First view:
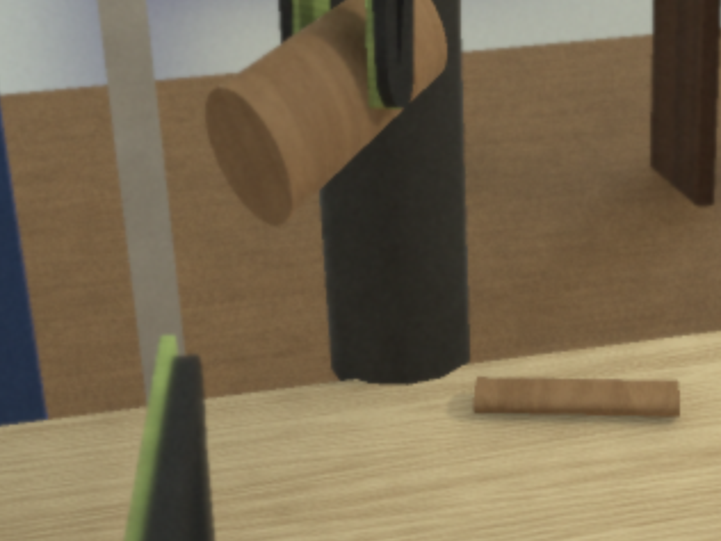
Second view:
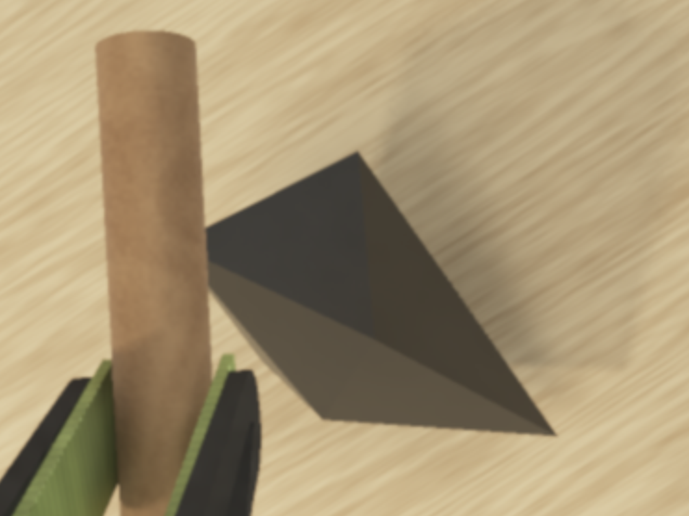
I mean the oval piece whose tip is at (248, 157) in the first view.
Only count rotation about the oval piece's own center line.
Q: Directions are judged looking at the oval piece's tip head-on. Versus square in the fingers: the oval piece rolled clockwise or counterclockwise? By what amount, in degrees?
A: 17° counterclockwise

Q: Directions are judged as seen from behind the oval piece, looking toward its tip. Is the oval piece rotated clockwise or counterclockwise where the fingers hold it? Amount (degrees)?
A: 17° clockwise

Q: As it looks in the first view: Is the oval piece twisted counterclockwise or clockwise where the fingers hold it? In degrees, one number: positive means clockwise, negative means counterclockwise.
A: -17
